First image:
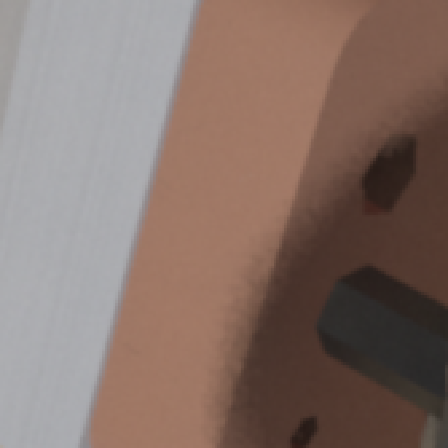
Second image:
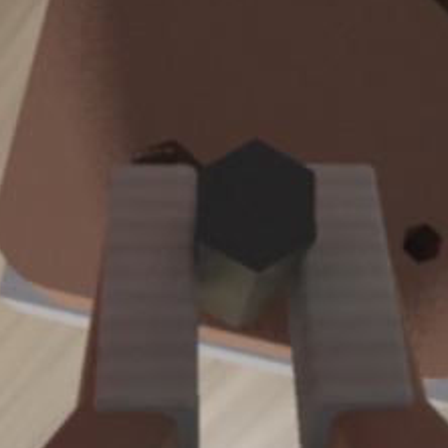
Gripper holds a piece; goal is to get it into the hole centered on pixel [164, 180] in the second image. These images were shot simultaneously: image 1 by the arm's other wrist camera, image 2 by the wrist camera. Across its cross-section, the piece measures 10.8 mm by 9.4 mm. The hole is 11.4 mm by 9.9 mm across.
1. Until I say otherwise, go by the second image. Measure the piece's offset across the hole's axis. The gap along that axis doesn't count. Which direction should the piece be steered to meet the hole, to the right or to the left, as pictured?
It should be steered to the left.

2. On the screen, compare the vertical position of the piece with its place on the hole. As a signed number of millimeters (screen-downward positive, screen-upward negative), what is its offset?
+15 mm

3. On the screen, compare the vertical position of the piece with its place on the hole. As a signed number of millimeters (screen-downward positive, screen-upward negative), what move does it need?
-15 mm

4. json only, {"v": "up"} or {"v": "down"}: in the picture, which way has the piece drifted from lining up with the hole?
{"v": "down"}

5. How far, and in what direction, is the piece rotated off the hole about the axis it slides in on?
14.1 degrees counterclockwise

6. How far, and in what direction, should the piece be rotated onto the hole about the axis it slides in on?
14.1 degrees clockwise

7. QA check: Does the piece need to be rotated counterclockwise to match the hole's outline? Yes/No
No
